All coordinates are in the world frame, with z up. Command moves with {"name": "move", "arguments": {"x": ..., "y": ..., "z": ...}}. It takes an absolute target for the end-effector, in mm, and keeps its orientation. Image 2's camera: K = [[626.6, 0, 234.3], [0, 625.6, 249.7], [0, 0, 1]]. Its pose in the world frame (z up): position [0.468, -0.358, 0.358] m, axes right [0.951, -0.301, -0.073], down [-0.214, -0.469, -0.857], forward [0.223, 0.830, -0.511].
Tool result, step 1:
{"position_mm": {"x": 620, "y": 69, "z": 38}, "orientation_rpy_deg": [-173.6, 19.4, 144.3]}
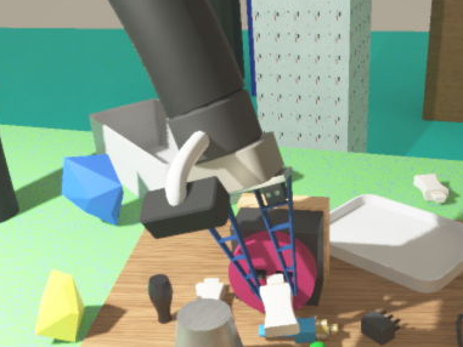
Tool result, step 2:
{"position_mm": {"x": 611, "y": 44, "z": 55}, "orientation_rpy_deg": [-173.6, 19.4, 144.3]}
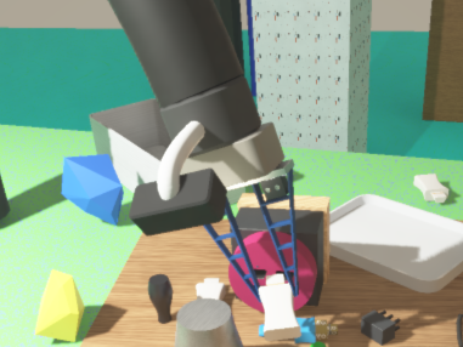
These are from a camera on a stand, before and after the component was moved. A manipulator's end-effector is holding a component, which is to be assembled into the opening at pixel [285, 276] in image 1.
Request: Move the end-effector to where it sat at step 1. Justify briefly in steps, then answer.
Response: Now at {"x": 611, "y": 44, "z": 55}
Move by {"x": 9, "y": 25, "z": -17}
x: 611 + 9 = 620
y: 44 + 25 = 69
z: 55 - 17 = 38
Answer: {"name": "move", "arguments": {"x": 620, "y": 69, "z": 38}}

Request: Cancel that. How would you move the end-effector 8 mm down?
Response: {"name": "move", "arguments": {"x": 611, "y": 44, "z": 47}}
